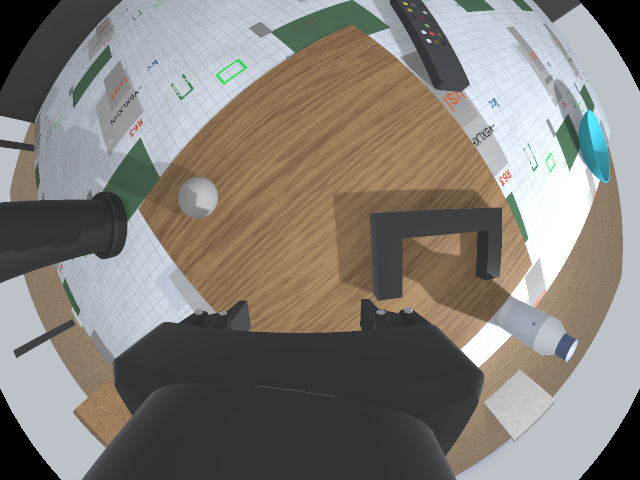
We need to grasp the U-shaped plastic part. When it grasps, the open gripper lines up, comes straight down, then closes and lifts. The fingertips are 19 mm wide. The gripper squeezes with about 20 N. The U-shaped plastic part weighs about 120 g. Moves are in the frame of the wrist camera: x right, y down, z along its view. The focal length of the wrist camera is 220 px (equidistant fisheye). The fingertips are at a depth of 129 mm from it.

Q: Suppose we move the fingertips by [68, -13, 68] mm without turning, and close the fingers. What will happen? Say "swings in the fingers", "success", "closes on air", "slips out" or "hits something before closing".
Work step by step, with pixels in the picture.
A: Open fingertips: [344, 276] and [415, 272]
Their height above the table: 16 mm
Way in: clear.
The fingers overlap it by 4 mm from their tips.
Width at the pads: 24 mm
Once gripped, the pads press on it head-on.
Weight: about 120 g
Center of mass: [445, 237], 72 mm horizontally from the middle of where it's gripped
The pads can hold that.
Answer: success

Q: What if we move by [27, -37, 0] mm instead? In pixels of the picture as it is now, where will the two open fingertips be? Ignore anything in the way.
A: [289, 256] and [404, 253]

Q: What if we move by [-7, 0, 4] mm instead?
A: [240, 311] and [348, 311]

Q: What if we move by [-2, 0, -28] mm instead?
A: [229, 330] and [365, 330]

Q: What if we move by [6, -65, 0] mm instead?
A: [255, 209] and [370, 206]

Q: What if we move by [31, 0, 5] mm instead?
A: [298, 313] and [404, 307]

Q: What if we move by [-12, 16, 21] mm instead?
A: [244, 323] and [338, 324]

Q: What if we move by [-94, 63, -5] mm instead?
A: [154, 371] and [225, 388]

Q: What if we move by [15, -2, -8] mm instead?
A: [269, 317] and [388, 312]
